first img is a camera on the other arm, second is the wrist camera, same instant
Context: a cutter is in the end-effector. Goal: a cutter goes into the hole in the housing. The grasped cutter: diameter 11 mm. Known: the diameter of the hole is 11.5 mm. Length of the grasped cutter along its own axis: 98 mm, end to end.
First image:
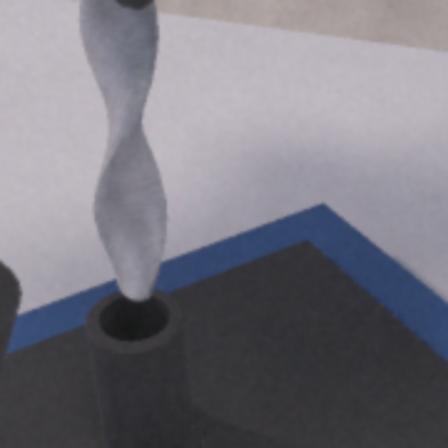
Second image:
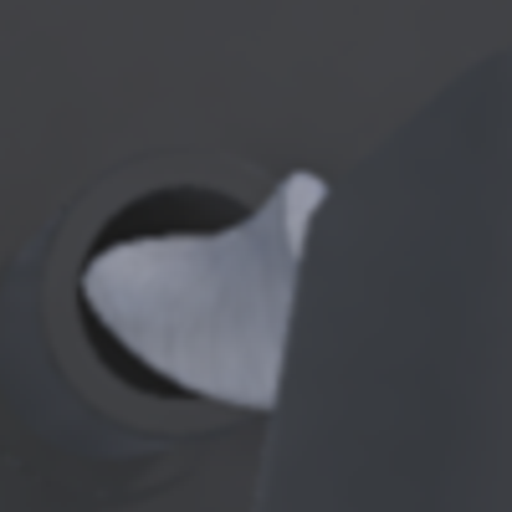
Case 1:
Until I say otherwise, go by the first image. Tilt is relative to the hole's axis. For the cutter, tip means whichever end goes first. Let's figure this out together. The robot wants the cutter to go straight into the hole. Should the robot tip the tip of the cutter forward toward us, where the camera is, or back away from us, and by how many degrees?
Back away from us, 14 degrees.
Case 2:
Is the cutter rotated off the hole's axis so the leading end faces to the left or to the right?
Left
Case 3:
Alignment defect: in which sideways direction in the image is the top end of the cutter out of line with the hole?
Right
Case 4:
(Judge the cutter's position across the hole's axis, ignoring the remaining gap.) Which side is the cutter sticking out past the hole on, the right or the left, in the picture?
right
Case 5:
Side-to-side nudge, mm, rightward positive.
-0.7 mm
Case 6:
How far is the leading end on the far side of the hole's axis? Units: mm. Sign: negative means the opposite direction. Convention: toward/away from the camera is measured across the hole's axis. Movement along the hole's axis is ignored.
-1.0
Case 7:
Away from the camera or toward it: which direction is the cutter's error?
Toward the camera.
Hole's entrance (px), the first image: x=134, y=317
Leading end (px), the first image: x=135, y=285
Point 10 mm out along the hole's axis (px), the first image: x=128, y=267
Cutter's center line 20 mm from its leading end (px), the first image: x=127, y=161
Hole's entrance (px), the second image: x=183, y=291
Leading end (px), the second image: x=185, y=287
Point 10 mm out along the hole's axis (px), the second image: x=215, y=272
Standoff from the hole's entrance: 7.1 mm
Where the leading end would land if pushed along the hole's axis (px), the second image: x=163, y=299
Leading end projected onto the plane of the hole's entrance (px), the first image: x=139, y=320
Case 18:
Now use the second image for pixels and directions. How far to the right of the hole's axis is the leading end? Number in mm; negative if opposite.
-1.1
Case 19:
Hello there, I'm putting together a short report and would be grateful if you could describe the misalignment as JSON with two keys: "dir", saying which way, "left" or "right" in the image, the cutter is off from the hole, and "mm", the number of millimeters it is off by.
{"dir": "left", "mm": 1.1}
